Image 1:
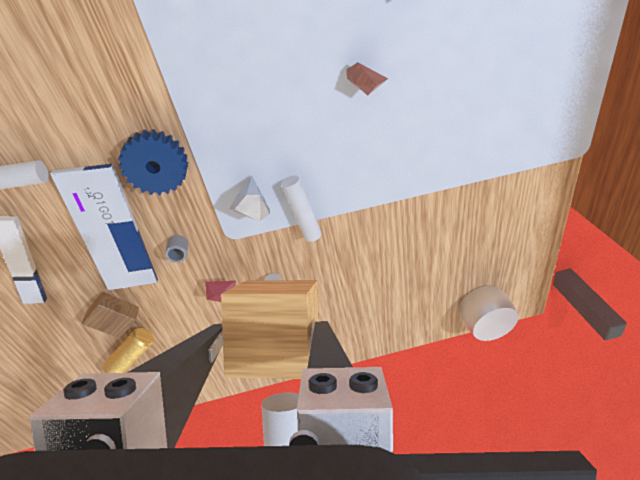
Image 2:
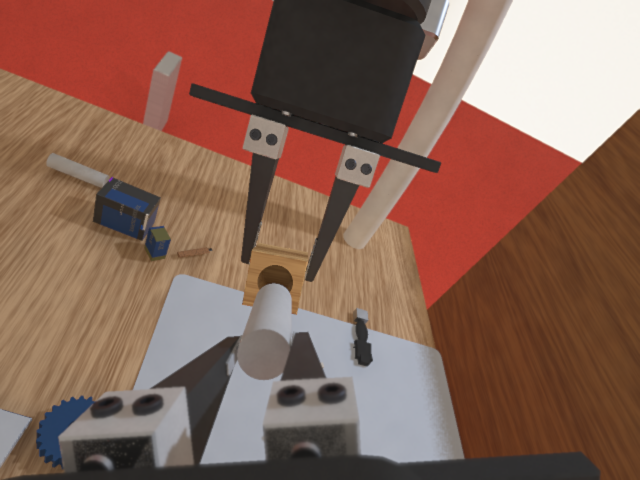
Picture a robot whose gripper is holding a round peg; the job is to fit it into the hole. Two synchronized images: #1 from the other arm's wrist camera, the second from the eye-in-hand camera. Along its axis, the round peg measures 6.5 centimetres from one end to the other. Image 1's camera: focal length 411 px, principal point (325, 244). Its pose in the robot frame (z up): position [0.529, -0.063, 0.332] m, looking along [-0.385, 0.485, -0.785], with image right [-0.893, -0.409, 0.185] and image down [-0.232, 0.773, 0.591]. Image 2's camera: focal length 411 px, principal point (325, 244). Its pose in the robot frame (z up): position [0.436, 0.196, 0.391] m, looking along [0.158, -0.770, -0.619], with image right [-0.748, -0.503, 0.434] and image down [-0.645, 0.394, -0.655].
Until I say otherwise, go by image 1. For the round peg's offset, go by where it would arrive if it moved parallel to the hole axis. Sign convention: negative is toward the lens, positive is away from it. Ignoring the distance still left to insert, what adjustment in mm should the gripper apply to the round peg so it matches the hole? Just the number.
-4.6
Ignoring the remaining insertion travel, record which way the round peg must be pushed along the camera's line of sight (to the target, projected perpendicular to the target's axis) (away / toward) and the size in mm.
Toward, 4.6 mm
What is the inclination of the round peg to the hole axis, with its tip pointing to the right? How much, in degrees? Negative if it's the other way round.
-2
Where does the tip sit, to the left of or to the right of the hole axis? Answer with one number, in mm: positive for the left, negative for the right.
-2.6
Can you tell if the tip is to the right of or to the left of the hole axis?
right
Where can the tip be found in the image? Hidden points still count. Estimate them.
(283, 401)
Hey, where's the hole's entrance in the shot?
(275, 363)
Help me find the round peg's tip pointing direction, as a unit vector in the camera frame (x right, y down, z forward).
[-0.05, -1.00, -0.05]
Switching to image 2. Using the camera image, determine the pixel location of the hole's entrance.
(275, 282)
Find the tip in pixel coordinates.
(273, 301)
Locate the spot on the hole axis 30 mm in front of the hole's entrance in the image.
(269, 297)
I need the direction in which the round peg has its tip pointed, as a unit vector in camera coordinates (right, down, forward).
[-0.08, -0.13, 0.99]
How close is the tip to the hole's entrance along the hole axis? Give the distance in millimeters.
16.8 mm
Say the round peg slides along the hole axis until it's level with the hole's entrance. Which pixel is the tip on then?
(276, 292)
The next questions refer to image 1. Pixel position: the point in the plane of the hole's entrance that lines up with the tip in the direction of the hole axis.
(282, 359)
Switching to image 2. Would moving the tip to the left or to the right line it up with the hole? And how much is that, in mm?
0.5 mm left
